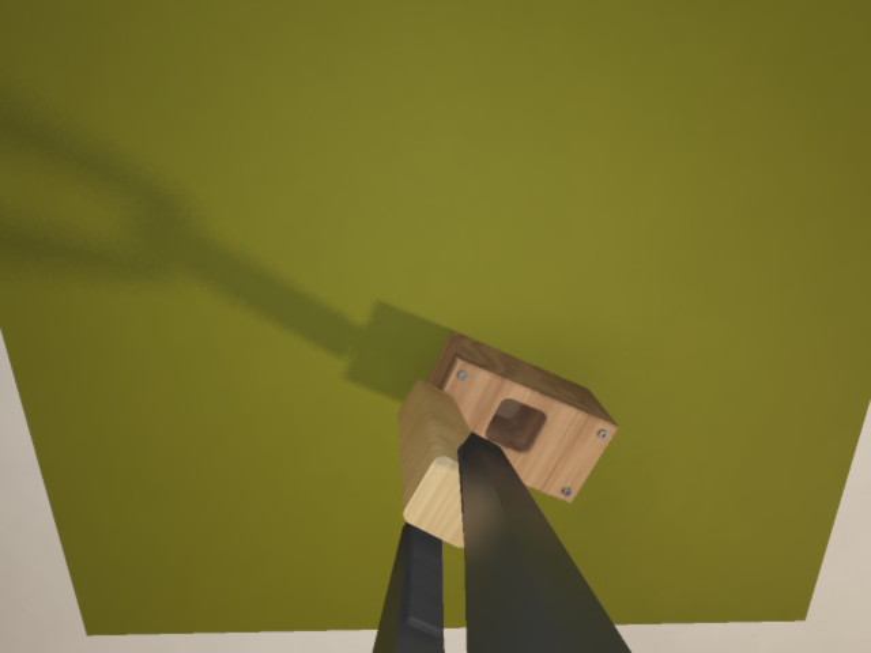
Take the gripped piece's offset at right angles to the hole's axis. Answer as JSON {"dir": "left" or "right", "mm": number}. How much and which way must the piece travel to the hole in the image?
{"dir": "right", "mm": 35.4}
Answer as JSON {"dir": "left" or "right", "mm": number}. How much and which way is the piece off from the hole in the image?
{"dir": "left", "mm": 35.4}
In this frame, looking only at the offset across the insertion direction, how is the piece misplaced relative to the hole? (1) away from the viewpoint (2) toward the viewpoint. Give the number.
2
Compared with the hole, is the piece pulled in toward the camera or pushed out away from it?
Pulled in
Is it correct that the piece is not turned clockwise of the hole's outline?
No
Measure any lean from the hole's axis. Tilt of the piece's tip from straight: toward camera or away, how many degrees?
Away, 9°
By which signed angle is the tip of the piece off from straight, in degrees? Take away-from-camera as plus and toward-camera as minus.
+9°
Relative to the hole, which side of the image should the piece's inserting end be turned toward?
Right
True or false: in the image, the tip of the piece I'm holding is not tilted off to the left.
False
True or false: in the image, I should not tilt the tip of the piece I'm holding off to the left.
True
